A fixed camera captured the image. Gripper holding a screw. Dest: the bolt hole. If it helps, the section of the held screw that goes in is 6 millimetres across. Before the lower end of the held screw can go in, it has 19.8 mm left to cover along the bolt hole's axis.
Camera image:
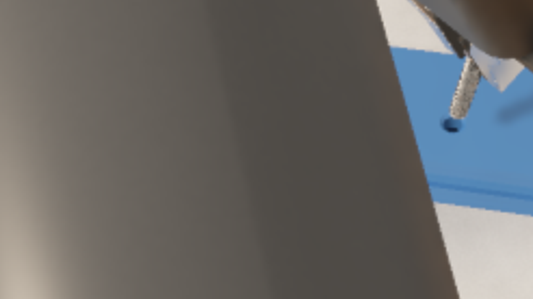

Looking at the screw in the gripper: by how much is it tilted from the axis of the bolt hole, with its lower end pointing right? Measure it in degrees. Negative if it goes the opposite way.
-8.5
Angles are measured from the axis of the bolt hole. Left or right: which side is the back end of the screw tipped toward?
Right
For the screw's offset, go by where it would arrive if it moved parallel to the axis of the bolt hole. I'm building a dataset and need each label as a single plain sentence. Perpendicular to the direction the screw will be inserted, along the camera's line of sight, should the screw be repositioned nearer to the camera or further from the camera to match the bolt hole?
It should be repositioned further from the camera.
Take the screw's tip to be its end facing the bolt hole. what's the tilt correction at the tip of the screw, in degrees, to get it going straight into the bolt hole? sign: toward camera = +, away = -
+7.1°
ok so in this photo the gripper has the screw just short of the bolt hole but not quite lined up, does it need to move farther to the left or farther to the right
farther to the left
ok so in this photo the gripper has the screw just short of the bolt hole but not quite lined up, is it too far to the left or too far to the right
too far to the right
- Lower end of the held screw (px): (458, 111)
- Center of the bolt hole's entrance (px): (452, 122)
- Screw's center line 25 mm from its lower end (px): (473, 69)
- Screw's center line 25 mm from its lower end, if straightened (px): (461, 60)
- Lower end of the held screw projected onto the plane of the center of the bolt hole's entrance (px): (456, 149)
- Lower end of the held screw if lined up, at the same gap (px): (454, 84)
